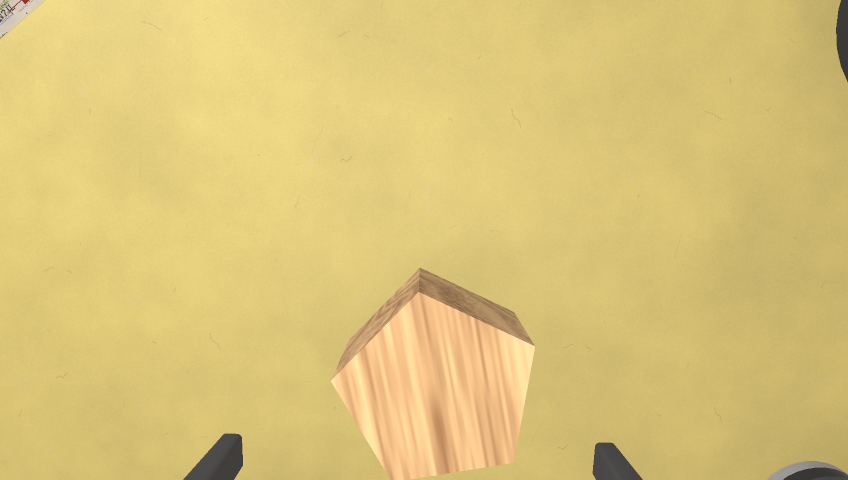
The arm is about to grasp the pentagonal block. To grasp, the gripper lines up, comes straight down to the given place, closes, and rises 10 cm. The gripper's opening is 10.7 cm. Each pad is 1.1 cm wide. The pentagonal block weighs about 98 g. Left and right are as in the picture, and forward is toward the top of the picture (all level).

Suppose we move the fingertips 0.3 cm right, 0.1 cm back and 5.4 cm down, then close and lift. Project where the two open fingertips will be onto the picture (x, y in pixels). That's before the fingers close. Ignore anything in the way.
[299, 374] and [553, 380]

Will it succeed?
Yes.

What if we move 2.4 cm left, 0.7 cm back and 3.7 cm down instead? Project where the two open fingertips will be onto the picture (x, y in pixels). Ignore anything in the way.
[220, 409] and [496, 416]

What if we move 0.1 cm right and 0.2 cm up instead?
[242, 455] and [599, 464]

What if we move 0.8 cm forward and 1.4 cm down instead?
[258, 402] and [580, 410]

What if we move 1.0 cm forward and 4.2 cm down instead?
[283, 362] and [555, 368]
